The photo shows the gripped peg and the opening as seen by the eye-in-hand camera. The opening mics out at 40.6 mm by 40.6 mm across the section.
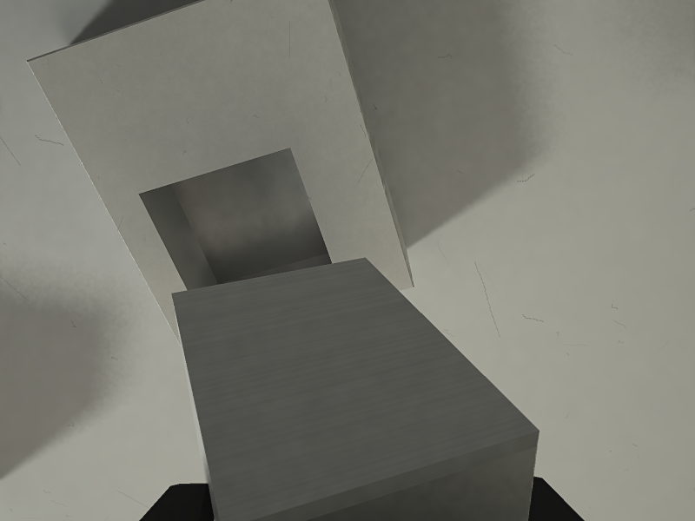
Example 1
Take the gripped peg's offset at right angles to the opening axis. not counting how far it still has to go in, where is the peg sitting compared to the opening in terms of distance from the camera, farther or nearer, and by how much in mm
farther, 6.2 mm
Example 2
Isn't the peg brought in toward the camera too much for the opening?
No
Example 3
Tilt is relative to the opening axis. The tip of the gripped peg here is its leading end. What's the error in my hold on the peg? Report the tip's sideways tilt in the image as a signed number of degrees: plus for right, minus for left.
-18.2°
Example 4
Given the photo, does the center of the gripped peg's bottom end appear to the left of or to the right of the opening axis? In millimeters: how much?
14.7 mm right
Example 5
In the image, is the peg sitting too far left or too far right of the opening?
Right
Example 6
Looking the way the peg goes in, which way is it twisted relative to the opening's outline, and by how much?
Clockwise, 15.7°
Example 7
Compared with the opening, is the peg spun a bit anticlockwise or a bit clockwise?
clockwise
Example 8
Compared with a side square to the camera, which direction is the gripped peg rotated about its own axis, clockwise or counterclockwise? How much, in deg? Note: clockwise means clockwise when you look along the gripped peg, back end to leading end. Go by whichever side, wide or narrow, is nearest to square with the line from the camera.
16.8° clockwise
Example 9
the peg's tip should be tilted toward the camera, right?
yes
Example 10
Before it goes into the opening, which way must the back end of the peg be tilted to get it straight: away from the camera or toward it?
The back end must be tilted 9.5° away from the camera.
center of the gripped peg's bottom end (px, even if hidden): [279, 355]
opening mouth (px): [243, 241]
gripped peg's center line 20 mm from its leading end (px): [306, 409]
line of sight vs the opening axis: 27.5°
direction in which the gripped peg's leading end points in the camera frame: [-0.35, -0.38, 0.86]
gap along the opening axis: 36.0 mm
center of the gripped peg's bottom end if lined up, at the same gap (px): [217, 316]
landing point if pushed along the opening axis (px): [292, 274]
